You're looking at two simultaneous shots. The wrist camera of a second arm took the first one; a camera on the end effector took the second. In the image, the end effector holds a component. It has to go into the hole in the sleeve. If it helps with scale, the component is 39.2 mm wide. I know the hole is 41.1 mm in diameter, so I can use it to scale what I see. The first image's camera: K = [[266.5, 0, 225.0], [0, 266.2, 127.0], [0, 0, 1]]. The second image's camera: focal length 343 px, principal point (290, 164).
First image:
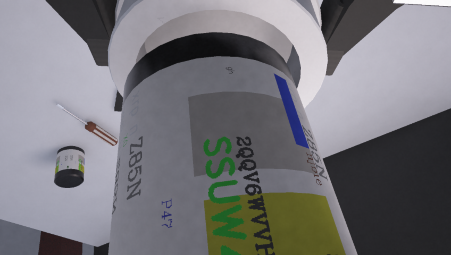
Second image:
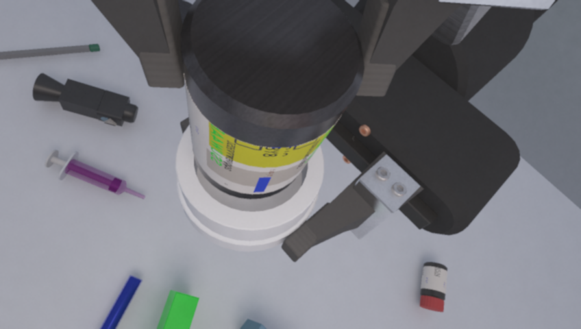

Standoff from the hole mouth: 4 mm
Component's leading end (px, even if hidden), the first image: (209, 94)
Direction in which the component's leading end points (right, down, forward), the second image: [-0.21, 0.35, 0.91]
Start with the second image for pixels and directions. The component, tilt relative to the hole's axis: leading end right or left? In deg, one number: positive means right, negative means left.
-4
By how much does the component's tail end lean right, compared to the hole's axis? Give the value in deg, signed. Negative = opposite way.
+4
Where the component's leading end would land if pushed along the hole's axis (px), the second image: (249, 152)
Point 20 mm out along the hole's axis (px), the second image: (255, 126)
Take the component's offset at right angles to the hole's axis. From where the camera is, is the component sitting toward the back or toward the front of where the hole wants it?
back
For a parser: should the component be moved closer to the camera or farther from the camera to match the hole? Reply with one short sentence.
It should be moved closer to the camera.
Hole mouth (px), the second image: (252, 157)
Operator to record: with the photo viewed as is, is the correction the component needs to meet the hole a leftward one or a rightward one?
Rightward
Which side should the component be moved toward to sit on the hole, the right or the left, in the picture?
right
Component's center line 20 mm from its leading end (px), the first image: (219, 169)
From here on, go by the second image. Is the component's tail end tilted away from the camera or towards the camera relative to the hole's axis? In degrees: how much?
6° towards
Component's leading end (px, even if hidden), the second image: (250, 146)
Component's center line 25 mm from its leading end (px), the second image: (259, 112)
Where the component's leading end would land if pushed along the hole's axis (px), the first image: (210, 82)
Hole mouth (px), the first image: (218, 84)
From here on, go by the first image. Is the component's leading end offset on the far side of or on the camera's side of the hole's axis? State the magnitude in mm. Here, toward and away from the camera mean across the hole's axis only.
1 mm to the camera's side
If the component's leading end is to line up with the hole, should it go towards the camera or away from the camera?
Away
